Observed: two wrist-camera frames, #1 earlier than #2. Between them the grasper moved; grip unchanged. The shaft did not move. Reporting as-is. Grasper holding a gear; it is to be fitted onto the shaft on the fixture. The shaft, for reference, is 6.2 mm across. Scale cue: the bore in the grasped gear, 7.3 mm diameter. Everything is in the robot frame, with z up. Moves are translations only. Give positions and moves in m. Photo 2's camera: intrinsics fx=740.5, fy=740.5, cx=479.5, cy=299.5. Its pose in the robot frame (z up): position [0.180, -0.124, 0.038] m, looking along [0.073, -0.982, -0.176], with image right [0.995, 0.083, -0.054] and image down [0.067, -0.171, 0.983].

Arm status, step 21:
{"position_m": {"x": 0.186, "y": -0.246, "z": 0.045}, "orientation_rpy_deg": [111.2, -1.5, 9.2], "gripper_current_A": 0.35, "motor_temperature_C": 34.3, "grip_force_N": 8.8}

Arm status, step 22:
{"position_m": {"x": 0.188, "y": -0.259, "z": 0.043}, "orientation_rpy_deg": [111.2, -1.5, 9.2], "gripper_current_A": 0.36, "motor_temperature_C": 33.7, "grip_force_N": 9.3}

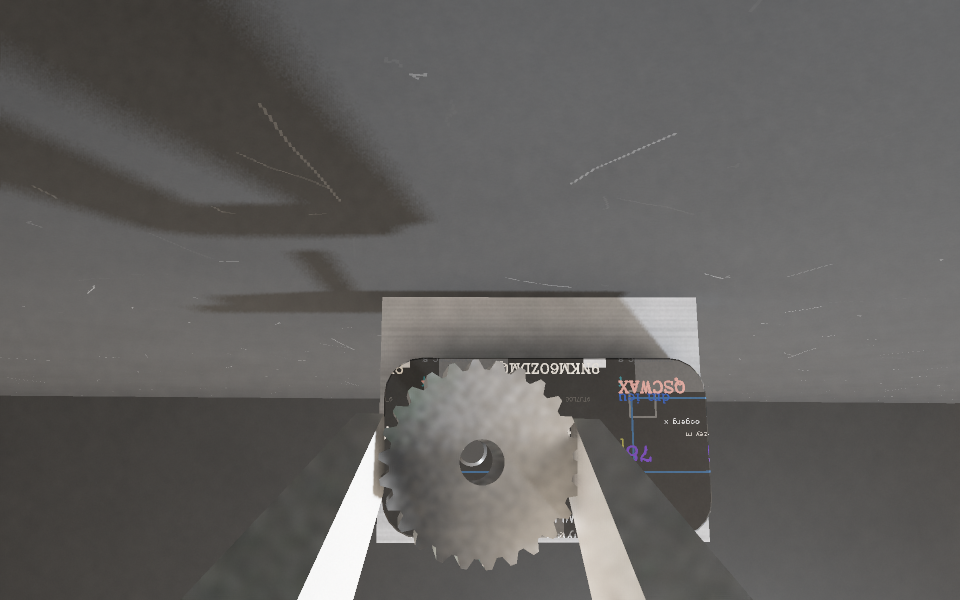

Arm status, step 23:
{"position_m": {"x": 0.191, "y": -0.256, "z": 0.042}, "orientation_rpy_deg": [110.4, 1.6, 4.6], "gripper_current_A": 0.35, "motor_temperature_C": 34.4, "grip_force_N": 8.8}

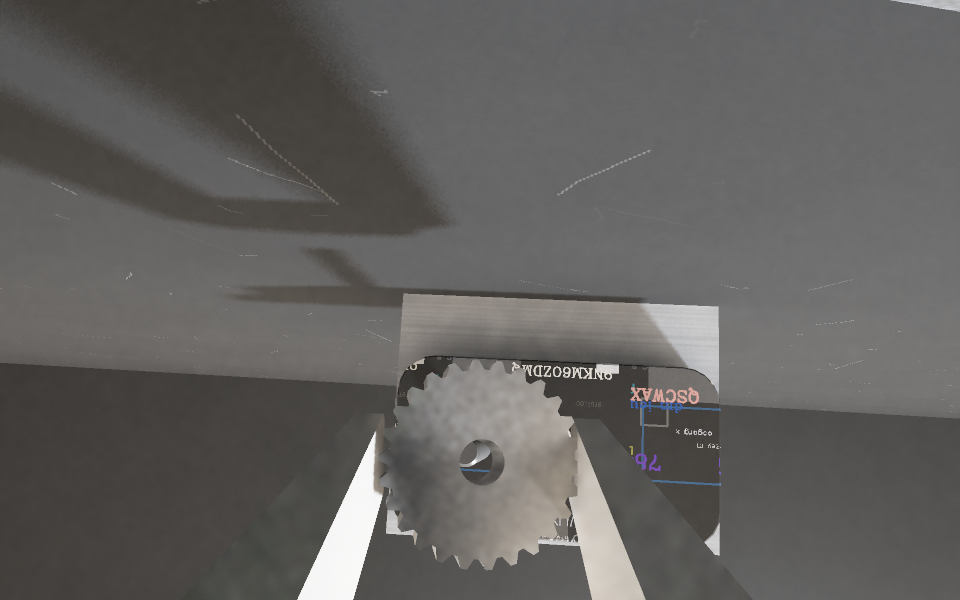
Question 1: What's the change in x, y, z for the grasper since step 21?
{"x": 0.005, "y": -0.010, "z": -0.003}
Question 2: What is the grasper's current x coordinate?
0.191 m
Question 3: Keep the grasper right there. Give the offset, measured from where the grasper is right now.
{"x": 0.000, "y": 0.000, "z": 0.000}
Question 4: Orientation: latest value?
[110.4, 1.6, 4.6]
